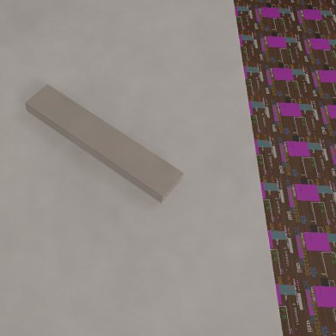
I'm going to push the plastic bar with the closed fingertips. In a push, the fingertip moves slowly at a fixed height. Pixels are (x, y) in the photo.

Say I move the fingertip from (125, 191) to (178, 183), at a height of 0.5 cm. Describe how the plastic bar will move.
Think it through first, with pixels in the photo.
In the photo, it goes mostly right.
The center of mass is at (101, 140).
The push's line passes below the center of mass.
Pushing right, below the center of mass, turns it counterclockwise.
Answer: It slides, and turns counterclockwise by about 15° (seen from above).
